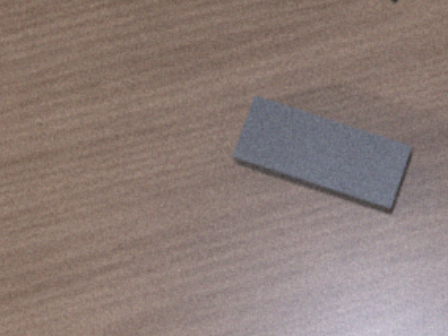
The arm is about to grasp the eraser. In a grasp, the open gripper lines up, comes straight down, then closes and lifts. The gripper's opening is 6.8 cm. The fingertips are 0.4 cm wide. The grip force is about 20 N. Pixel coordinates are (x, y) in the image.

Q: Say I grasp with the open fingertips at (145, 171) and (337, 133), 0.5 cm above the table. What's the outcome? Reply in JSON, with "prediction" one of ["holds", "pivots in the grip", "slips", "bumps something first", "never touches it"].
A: {"prediction": "bumps something first"}
